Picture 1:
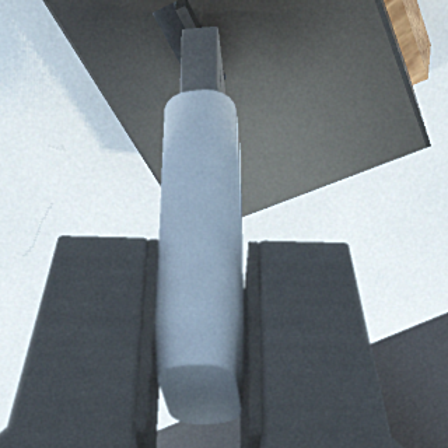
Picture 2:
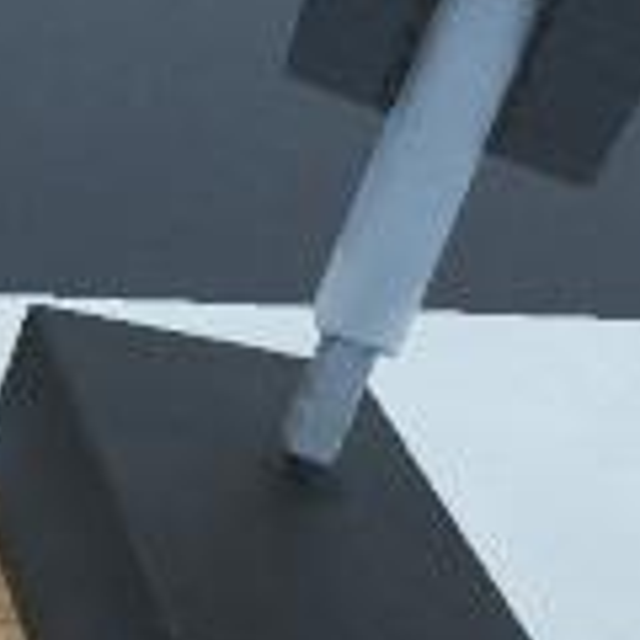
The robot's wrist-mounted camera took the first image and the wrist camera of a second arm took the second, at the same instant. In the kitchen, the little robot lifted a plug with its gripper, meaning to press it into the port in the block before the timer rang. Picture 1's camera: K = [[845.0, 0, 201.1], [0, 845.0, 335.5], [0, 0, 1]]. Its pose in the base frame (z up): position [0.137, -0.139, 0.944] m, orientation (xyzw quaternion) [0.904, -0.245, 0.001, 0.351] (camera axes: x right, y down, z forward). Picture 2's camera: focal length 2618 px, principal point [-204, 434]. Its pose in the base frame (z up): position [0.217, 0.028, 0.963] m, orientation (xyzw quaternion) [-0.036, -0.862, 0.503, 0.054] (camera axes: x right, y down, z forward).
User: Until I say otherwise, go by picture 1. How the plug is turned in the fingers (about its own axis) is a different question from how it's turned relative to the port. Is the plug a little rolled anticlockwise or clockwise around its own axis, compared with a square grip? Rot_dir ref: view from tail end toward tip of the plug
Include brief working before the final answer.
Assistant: Across its tip, its midline runs from [187, 66] to [222, 63]
Square in the fingers, that would run from [187, 64] to [222, 64]
So it's rolled about 7° anticlockwise
Answer: Anticlockwise

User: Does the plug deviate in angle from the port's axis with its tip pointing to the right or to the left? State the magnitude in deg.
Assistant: 1° left

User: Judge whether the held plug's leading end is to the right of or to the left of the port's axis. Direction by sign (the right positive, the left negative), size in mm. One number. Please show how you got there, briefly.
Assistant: Tip at [204, 64], port at [190, 46]
Gap along the axis ≈ 1.5 mm
Pushed straight in, it lands at [205, 59]
Its miss has a component of 14.8 px to the right
Scale that way ≈ 7.7 px/mm
Offset = 14.8 / 7.7 = 1.9 mm
Answer: +1.9

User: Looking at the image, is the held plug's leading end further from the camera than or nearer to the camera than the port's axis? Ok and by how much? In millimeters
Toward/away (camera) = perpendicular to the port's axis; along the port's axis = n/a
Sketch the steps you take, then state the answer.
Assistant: Picture 1: tip at [204, 64], port at [190, 46]
Picture 2: tip at [306, 448], port at [316, 475]
Let g be the gap along the axis, d the offset away from picture 1's camera, and s the offset to the right in picture 1
s ≈ 1.9 mm
In picture 1 it looks 2.1 mm out along the axis: 0.45 g + 0.89 d - 0.02 s = 2.1
In picture 2 it looks 2.0 mm out along the axis: 0.92 g + 0.4 d + 0.01 s = 2.0
Solving: g = 1.4 mm, d = 1.7 mm
Answer: 1.7 mm further

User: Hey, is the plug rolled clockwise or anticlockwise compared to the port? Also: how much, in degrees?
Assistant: 20° clockwise

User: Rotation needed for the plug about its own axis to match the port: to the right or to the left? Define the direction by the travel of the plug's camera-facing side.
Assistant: Left

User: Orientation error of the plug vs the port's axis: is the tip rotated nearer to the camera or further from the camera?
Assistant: Nearer

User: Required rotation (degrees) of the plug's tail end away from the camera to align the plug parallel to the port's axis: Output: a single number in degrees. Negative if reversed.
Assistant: -14
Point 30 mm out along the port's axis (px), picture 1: [183, 182]
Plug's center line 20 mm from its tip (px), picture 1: [203, 182]
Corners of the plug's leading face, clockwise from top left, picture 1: [181, 28], [217, 24], [226, 98], [193, 100]
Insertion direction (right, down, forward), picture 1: [0.02, -0.71, 0.70]
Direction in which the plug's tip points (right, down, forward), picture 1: [0.01, -0.86, 0.51]
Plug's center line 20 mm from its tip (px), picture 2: [384, 258]
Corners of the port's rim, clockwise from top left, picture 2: [277, 440], [320, 448], [357, 512], [312, 503]
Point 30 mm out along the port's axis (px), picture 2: [432, 200]
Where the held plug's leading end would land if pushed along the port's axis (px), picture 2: [301, 461]
